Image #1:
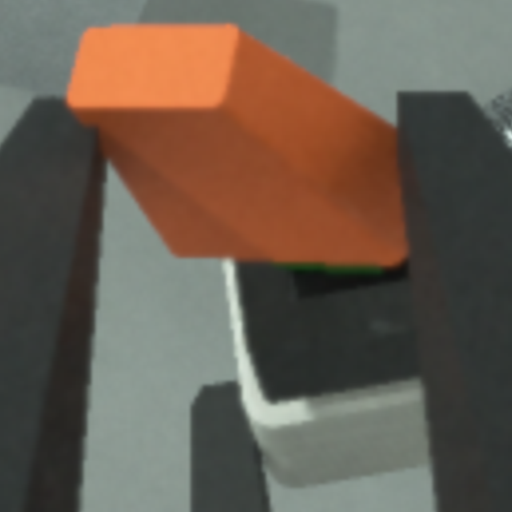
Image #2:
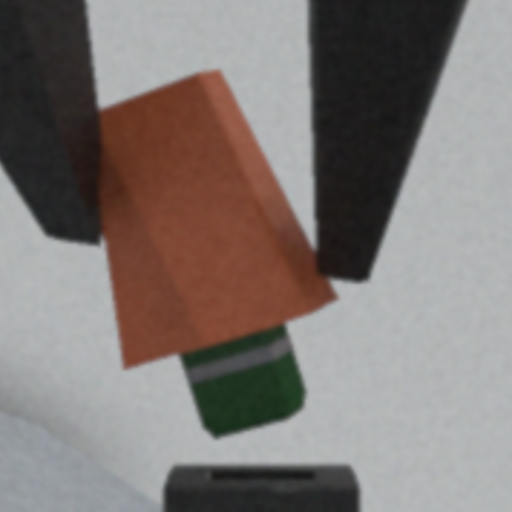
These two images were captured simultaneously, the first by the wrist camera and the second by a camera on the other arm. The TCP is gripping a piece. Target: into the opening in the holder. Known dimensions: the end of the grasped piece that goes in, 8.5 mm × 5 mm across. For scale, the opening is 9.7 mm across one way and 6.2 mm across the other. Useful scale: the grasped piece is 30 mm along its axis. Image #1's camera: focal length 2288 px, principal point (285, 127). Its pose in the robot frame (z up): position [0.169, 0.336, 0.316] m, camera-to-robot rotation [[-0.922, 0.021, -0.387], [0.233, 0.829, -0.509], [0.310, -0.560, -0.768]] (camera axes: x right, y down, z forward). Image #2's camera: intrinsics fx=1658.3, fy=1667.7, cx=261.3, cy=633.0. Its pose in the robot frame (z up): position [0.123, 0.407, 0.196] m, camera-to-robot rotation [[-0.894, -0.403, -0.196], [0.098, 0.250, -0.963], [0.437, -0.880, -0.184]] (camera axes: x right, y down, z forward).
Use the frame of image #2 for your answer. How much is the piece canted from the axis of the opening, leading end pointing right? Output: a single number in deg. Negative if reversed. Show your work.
Leading end at (259, 424)
20 mm back along its center line: (188, 203)
If it were straight, that would be at (259, 191)
The difference has a component of 71.0 px left
At about 11.58 px/mm, that's 71.0 / 11.58 = 6.1 mm
Its back end leans asin(6.1 / 20) = 18° that way, so its leading end points right
So: +18

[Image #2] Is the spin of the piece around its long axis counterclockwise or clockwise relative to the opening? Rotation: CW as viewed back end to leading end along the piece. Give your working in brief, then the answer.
Across its leading end, its midline runs from (224, 433) to (295, 414)
Matched to the opening, that would run from (221, 436) to (298, 411)
So it's rolled about 21° clockwise
So: clockwise

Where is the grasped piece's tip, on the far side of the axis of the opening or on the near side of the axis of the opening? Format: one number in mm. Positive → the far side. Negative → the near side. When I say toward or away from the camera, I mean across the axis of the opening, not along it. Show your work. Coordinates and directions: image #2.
Image #2: leading end at (259, 424), opening at (261, 474)
Image #1: leading end at (342, 243), opening at (348, 252)
Let g be the gap along the axis, d the offset away from image #2's camera, and s the offset to the right in image #2
s ≈ -0.2 mm
In image #2 it looks 4.5 mm out along the axis: 0.99 g + 0.16 d = 4.5
In image #1 it looks 0.7 mm out along the axis: 0.46 g + 0.89 d - 0.04 s = 0.7
Solving: g = 4.8 mm, d = -1.7 mm
So: -1.7

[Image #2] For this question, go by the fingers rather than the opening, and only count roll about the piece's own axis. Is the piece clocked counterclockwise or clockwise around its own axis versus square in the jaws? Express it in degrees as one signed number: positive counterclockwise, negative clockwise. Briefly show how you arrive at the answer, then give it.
Across its leading end, its midline runs from (224, 433) to (295, 414)
Square in the fingers, that would run from (221, 436) to (297, 412)
So it's rolled about 14° clockwise
So: -14

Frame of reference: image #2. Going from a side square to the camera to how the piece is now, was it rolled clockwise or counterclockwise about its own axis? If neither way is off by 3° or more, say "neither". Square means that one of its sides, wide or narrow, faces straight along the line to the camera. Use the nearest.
clockwise

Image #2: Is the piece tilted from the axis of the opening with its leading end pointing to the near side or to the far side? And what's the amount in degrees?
0°

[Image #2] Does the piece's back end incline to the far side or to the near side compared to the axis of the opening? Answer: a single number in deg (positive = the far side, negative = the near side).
0
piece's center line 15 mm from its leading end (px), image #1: (253, 160)
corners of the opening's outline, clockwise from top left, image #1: (279, 227), (405, 204), (419, 277), (290, 300)
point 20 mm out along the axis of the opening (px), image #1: (317, 119)
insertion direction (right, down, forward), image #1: [0.13, 0.49, 0.86]
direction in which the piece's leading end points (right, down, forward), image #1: [0.42, 0.41, 0.81]
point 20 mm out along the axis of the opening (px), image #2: (261, 248)
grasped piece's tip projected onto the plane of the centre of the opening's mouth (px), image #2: (259, 477)
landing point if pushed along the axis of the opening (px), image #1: (349, 272)

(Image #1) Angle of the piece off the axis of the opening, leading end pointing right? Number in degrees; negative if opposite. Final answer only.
+18

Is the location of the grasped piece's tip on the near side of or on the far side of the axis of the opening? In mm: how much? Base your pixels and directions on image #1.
1.7 mm to the near side
